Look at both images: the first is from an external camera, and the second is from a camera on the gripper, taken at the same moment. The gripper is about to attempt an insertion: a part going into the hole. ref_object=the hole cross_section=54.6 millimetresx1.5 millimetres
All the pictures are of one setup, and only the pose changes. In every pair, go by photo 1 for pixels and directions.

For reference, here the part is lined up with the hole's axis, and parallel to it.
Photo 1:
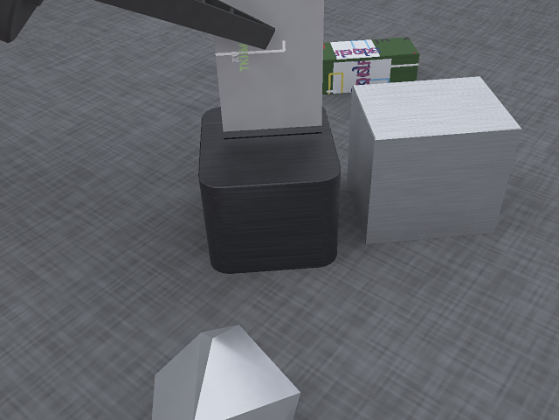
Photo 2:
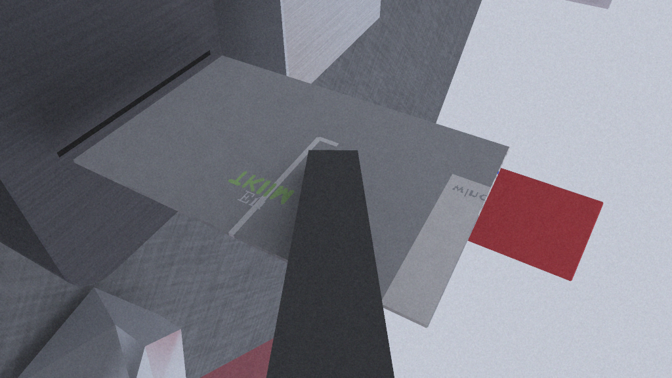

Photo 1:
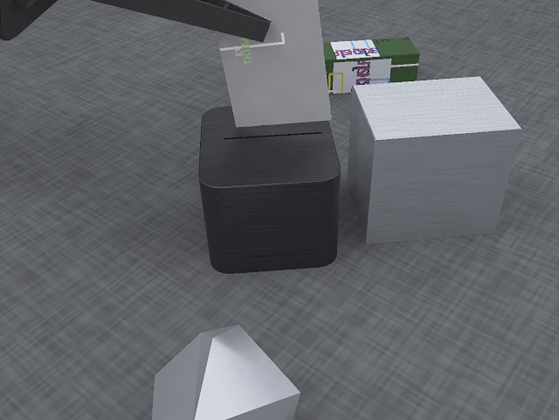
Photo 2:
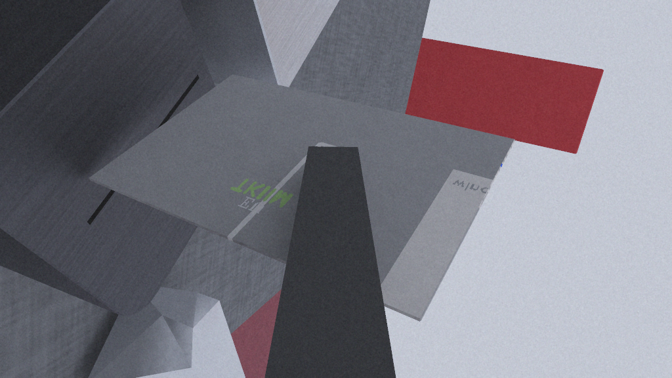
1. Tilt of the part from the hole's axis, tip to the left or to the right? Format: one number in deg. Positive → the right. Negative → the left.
7
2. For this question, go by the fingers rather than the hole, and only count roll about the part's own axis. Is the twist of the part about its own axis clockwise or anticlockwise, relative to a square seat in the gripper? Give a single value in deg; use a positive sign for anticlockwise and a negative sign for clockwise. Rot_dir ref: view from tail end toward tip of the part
1
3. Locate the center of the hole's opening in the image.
(272, 135)
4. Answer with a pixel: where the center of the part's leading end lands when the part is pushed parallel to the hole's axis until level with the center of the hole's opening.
(283, 131)

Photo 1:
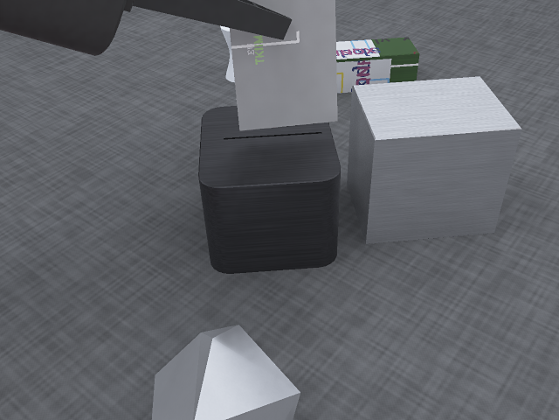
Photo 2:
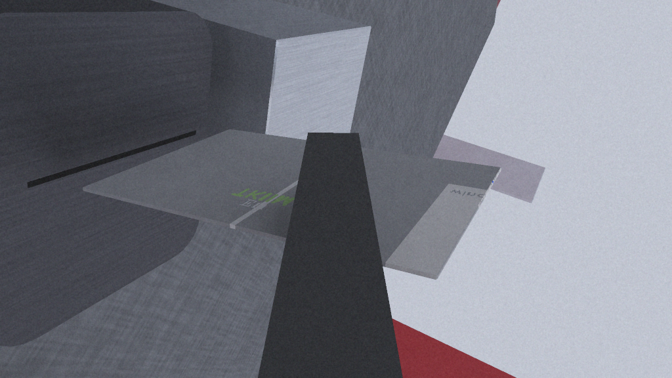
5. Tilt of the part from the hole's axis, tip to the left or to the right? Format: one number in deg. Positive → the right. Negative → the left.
2
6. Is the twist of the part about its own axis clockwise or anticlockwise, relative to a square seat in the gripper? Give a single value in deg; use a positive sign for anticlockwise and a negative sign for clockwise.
-19
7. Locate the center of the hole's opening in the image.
(272, 135)
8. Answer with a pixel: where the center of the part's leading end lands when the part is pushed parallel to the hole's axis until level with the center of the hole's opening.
(289, 135)

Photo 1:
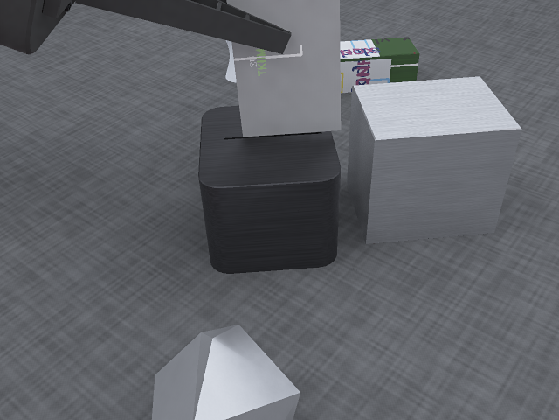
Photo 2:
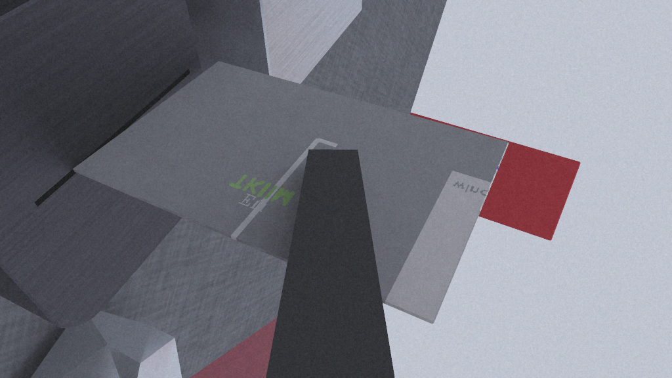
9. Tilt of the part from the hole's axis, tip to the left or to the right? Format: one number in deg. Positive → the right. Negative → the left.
2
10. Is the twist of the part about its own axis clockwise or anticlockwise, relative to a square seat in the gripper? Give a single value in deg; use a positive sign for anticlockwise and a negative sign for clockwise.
0
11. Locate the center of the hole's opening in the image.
(272, 135)
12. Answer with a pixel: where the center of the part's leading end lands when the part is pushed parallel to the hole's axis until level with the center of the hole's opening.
(291, 135)

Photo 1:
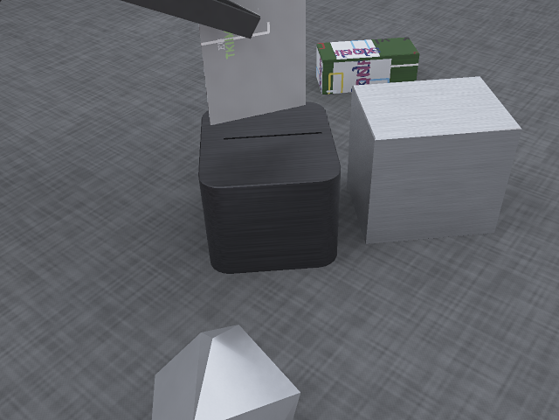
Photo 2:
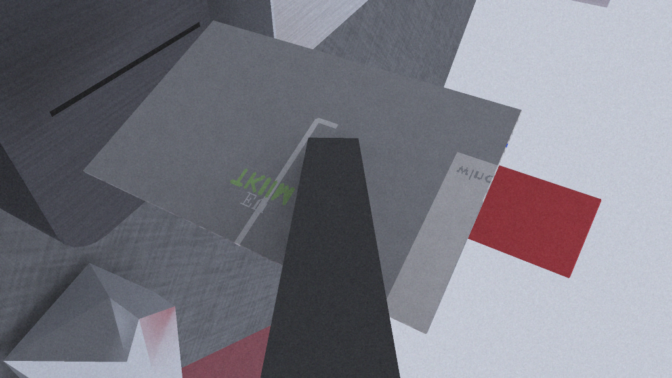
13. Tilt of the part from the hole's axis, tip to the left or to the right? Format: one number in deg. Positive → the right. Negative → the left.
0
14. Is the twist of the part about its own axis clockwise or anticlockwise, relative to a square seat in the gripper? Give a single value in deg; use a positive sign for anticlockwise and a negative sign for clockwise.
17
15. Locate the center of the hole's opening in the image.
(272, 135)
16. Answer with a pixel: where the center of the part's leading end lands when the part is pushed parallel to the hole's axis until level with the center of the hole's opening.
(260, 136)
